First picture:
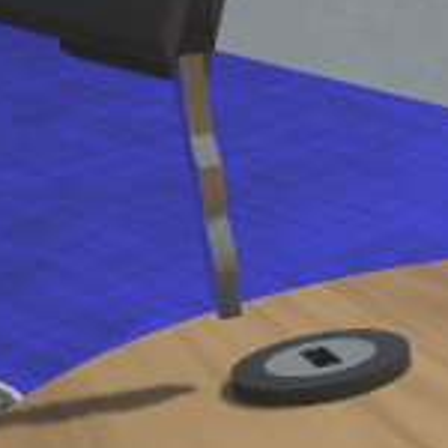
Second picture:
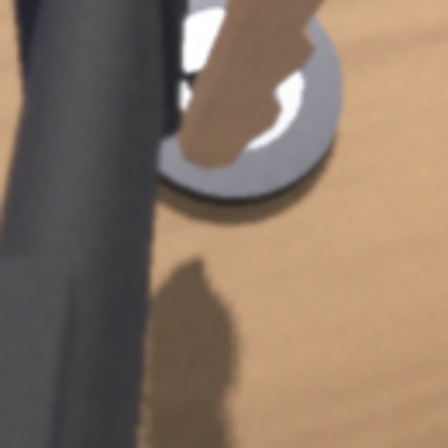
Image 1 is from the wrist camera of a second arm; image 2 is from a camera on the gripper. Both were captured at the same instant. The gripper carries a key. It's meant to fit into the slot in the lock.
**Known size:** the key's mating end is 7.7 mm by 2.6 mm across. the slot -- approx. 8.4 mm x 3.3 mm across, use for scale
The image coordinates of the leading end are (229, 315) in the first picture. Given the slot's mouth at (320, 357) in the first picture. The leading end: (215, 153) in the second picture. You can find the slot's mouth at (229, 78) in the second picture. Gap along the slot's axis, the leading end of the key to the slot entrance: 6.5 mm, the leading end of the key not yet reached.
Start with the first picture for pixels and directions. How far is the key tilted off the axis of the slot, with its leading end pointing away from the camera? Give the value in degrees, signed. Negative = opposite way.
4
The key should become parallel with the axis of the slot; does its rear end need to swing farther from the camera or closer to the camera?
farther
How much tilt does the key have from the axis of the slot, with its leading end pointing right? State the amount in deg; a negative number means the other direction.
-1
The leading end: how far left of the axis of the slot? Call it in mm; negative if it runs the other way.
10
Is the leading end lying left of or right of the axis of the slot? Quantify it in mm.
10 mm left
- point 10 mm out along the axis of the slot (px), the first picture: (307, 279)
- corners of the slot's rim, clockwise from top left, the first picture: (297, 352), (323, 346), (344, 362), (318, 368)
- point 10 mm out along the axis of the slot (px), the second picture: (244, 26)
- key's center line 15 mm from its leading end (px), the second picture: (253, 68)
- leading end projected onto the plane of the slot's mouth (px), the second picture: (205, 184)
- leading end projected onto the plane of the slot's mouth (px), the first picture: (239, 365)
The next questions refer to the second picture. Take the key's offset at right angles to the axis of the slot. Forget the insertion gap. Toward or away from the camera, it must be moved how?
Away from the camera
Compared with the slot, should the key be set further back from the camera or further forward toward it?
Further back
